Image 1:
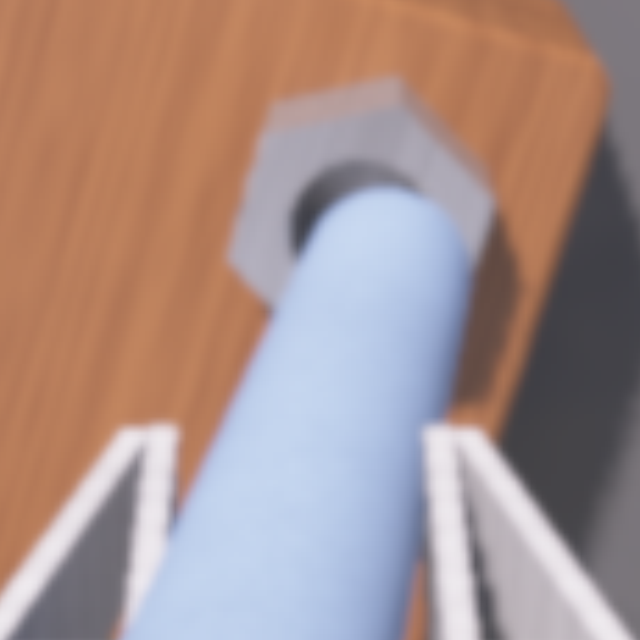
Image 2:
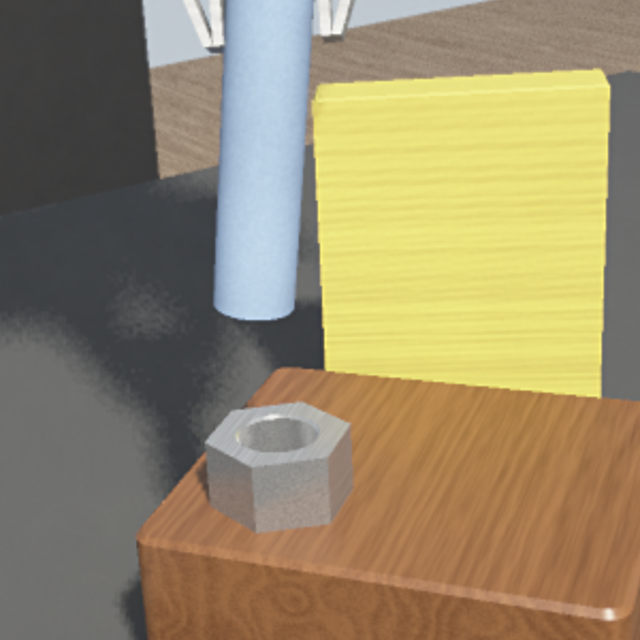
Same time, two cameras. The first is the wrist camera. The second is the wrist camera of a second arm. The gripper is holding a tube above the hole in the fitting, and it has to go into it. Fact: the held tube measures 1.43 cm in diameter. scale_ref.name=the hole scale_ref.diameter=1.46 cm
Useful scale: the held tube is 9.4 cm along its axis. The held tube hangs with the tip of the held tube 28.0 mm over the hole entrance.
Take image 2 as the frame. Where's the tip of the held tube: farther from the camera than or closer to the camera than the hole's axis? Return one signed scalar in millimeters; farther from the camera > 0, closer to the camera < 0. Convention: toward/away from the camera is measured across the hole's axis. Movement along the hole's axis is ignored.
-5
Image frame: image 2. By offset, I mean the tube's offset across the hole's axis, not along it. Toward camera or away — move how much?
5 mm away from the camera.
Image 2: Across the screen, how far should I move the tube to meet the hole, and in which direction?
3 mm to the right
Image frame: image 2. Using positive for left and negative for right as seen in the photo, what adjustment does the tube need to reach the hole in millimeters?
-3 mm
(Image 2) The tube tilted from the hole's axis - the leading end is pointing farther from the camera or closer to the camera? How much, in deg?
farther, 0.8°
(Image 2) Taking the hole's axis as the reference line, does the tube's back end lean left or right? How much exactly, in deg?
right, 6.5°
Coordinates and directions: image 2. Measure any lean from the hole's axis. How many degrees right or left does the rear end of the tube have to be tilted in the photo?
6.5° left.
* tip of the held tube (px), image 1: (388, 270)
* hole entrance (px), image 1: (360, 231)
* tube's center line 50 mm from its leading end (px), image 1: (309, 514)
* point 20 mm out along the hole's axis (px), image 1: (361, 294)
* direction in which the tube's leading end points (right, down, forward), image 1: [0.14, -0.13, 0.98]
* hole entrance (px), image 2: (277, 433)
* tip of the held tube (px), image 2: (253, 304)
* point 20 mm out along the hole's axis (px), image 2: (271, 334)
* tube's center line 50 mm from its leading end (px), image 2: (268, 19)
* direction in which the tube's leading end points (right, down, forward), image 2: [-0.01, 0.91, 0.41]
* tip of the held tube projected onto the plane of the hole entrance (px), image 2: (263, 445)
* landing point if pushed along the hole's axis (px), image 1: (383, 184)
